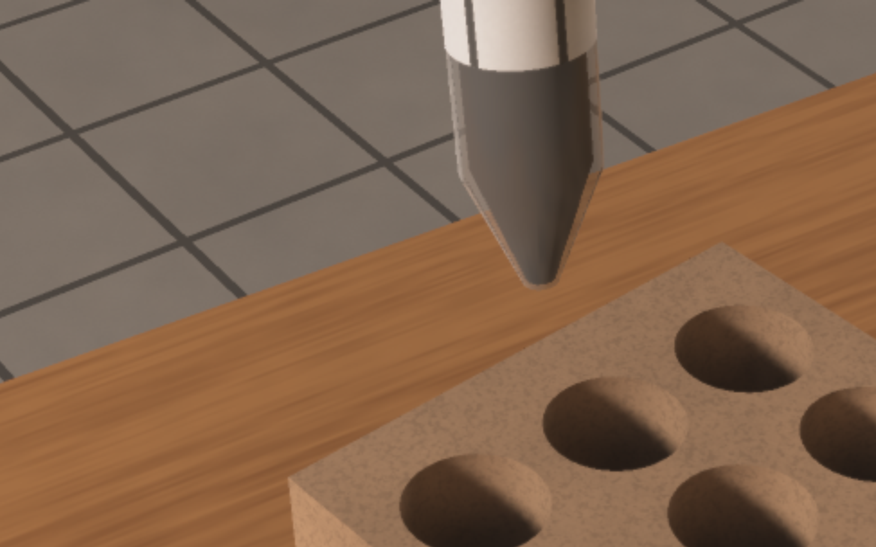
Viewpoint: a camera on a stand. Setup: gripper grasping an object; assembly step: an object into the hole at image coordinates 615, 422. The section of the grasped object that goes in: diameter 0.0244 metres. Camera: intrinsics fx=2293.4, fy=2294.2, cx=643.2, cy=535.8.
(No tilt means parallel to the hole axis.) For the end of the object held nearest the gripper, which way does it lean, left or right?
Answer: left
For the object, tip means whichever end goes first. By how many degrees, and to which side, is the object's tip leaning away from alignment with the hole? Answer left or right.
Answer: 4 degrees, right
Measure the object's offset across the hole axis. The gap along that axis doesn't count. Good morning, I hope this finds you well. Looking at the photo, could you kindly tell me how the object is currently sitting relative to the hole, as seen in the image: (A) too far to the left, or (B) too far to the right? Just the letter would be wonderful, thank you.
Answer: A
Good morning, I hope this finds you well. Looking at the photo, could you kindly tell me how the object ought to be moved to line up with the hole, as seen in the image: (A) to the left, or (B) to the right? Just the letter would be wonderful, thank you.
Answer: B
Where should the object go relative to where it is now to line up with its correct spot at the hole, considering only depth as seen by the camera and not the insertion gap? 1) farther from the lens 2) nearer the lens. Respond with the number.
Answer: 1
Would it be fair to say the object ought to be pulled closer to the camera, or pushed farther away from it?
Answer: pushed
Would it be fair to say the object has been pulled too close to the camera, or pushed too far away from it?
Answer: pulled
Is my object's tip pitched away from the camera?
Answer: No.
